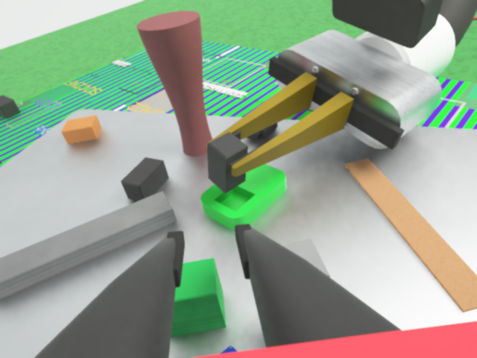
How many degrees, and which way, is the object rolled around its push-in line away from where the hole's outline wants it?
7° clockwise.

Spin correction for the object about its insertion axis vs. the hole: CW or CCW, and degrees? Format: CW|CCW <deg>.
CCW 7

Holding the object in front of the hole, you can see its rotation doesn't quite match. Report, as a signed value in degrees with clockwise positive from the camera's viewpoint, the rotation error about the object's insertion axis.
+7 degrees

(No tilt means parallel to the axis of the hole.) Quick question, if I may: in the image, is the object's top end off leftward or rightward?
It is off 8° rightward.

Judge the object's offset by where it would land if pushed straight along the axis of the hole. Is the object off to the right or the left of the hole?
It's off to the left.

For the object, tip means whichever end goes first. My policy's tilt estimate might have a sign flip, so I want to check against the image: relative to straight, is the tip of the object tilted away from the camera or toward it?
The tip is tilted away from the camera.

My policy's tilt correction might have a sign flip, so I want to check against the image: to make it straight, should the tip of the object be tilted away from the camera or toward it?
The tip should be tilted toward the camera.

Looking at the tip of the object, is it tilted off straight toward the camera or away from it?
Away

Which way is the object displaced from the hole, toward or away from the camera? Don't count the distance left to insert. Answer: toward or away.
away

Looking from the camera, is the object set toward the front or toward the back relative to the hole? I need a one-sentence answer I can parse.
It is set toward the back.
